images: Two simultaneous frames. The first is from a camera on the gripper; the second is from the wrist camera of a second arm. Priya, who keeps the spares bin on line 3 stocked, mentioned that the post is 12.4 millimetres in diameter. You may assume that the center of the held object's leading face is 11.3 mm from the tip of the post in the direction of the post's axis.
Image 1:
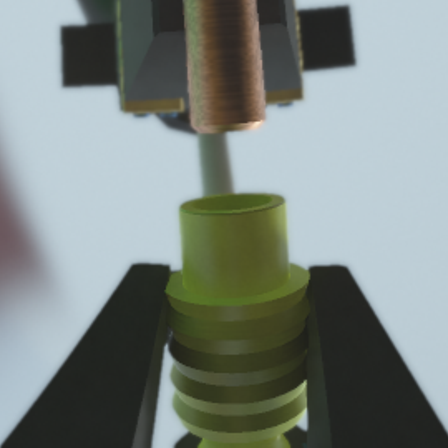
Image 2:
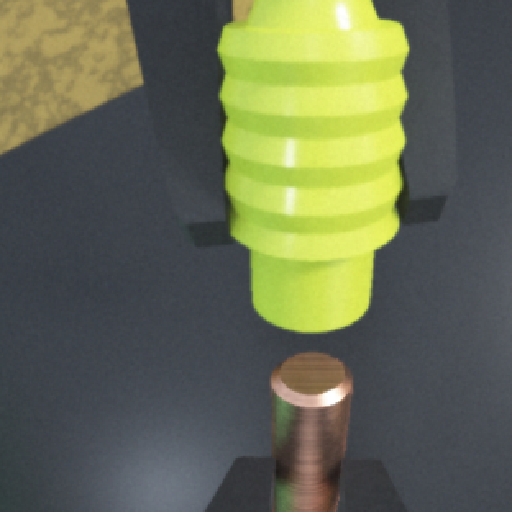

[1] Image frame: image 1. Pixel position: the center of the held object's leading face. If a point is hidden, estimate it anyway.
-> (232, 202)
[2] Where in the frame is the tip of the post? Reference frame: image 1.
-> (229, 130)
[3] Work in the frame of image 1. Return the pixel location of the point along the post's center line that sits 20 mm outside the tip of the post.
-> (236, 247)
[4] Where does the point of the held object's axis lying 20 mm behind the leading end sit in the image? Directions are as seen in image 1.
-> (238, 316)
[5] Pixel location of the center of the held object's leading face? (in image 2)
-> (311, 298)
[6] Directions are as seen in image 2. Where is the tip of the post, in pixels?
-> (312, 372)
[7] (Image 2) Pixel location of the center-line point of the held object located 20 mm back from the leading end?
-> (313, 170)
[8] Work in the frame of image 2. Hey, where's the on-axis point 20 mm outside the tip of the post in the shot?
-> (315, 260)
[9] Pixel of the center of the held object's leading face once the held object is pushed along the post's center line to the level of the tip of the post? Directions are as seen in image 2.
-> (309, 356)
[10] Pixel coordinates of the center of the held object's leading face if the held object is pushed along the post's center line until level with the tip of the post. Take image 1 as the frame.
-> (227, 132)
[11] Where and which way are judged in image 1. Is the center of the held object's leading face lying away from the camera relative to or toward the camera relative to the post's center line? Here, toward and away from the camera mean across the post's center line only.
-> Toward
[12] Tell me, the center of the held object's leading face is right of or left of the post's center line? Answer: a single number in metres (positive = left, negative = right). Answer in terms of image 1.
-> 0.000
